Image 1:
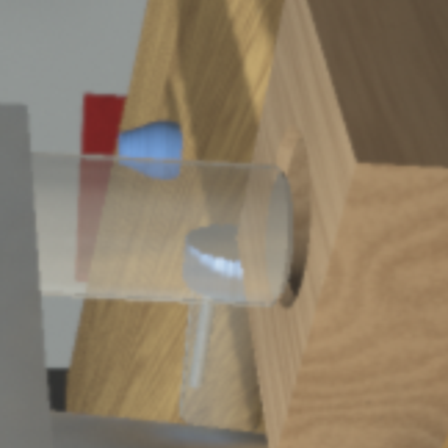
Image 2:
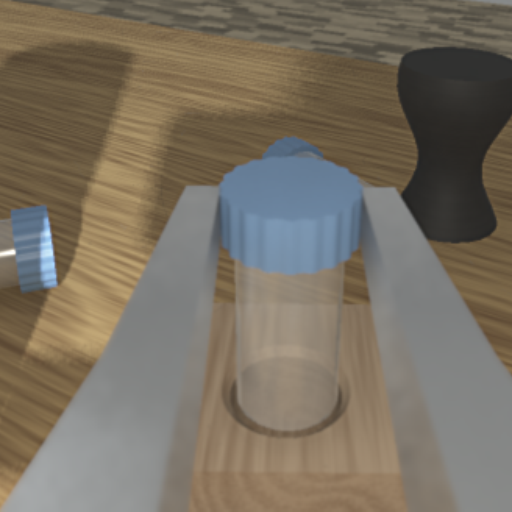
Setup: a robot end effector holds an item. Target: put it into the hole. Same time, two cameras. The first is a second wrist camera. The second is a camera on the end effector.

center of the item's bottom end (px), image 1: (278, 235)
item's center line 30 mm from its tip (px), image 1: (64, 224)
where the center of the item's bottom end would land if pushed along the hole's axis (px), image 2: (287, 404)
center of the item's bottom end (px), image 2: (287, 396)
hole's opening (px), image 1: (288, 215)
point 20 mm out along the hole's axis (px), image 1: (149, 208)
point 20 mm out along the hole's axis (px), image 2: (287, 305)
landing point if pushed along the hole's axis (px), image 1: (293, 236)
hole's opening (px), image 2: (286, 387)
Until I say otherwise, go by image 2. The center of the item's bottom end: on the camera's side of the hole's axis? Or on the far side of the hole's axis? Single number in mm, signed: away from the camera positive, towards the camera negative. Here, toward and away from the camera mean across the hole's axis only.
-4.6
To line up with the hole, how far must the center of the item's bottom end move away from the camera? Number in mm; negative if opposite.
4.6
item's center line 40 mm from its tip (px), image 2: (290, 217)
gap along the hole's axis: 2.1 mm
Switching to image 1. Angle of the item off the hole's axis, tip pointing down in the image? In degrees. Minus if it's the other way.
0
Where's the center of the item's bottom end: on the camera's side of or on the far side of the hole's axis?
camera's side
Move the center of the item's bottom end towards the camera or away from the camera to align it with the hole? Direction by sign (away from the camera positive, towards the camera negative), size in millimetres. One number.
3.6
